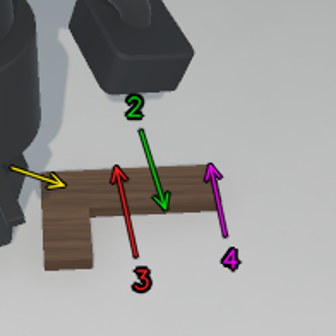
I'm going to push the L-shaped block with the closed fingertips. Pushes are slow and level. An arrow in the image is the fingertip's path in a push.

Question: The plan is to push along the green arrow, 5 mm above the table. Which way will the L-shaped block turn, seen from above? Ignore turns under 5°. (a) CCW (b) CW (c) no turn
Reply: b
